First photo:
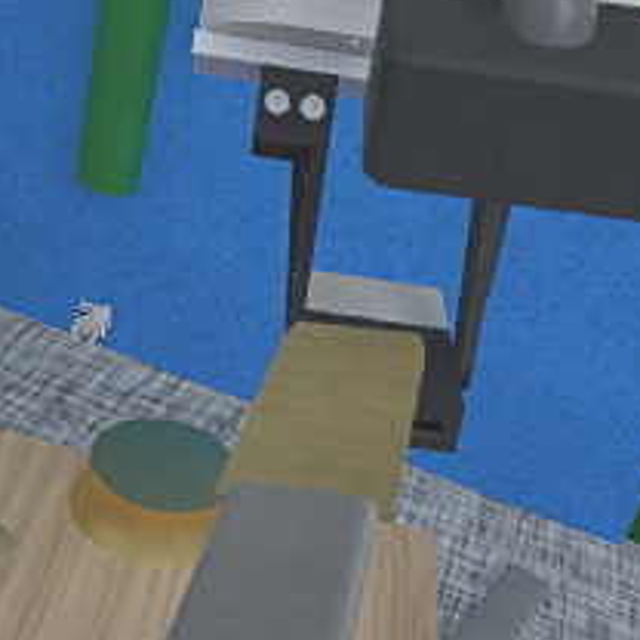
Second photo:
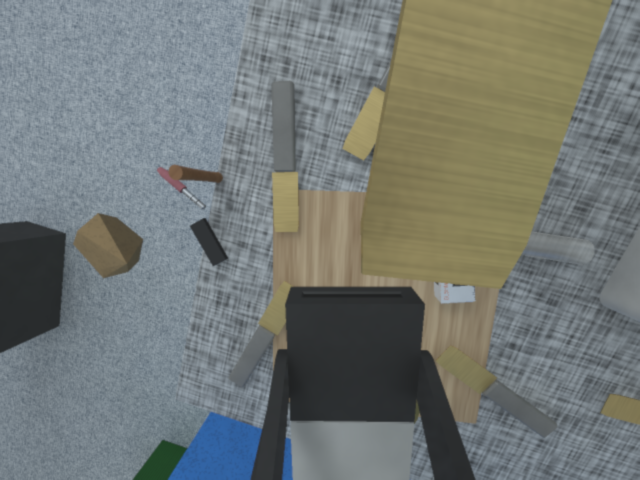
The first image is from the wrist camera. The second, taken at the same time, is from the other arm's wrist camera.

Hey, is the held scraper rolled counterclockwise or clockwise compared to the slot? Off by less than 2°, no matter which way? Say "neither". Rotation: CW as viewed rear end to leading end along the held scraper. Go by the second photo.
Counterclockwise

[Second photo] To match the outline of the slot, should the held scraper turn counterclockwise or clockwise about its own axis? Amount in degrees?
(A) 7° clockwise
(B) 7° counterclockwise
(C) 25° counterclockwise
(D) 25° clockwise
A

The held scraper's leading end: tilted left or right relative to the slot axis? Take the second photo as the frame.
Left

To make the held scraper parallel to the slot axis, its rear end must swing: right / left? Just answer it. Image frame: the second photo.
Left

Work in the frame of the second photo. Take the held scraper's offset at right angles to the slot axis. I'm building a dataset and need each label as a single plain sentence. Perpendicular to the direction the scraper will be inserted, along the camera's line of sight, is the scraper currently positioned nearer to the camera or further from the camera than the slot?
It is positioned nearer to the camera.

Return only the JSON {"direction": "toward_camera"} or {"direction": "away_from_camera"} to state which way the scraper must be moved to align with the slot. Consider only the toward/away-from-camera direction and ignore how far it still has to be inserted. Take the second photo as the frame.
{"direction": "away_from_camera"}
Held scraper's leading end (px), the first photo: (358, 329)
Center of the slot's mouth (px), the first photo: (376, 420)
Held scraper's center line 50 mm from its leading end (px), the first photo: (317, 462)
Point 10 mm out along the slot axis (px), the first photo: (378, 444)
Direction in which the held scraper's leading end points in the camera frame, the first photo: [0.18, -0.49, 0.85]
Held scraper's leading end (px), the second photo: (433, 281)
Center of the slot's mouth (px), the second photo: (352, 294)
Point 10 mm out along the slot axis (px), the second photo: (353, 261)
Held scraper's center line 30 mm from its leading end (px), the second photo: (488, 77)
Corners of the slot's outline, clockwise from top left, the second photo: (303, 292), (400, 292), (403, 296), (302, 296)
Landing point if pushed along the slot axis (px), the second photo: (424, 366)
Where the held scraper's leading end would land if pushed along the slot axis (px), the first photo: (356, 294)

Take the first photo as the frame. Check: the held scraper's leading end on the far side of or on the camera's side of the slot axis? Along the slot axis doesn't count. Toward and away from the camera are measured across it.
Camera's side

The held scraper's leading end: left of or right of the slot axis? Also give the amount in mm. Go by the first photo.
Left, 3 mm

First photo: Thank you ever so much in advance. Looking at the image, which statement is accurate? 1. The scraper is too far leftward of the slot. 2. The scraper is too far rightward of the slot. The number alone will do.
1
